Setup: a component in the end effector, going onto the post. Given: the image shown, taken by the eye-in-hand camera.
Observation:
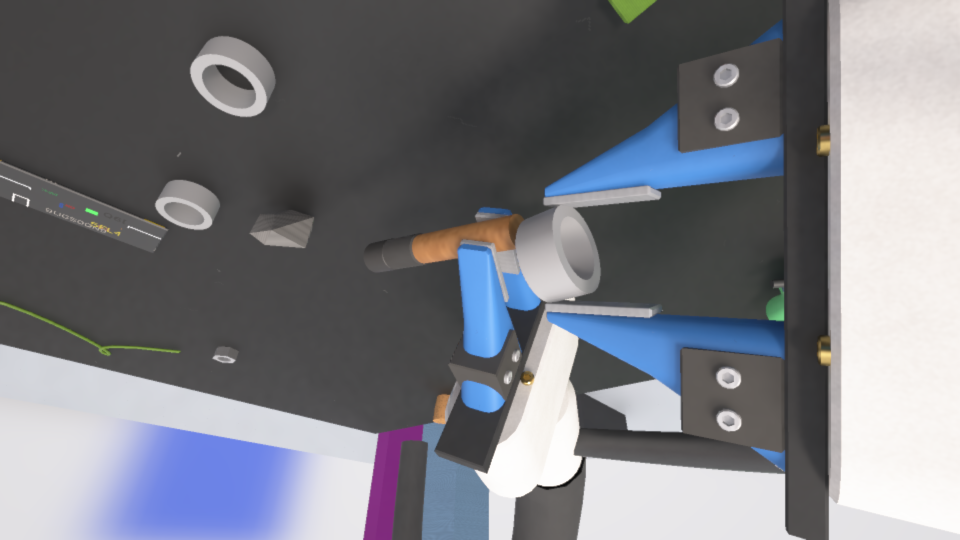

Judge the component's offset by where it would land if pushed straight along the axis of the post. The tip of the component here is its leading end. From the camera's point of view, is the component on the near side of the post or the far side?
The near side.
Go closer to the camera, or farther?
Farther.
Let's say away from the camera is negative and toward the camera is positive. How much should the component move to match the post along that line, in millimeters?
-2 mm
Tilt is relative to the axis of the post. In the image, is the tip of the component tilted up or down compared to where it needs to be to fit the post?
down
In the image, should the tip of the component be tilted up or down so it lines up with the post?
up
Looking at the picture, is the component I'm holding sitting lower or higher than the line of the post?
lower
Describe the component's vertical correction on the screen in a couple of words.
Move it up
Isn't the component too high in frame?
No
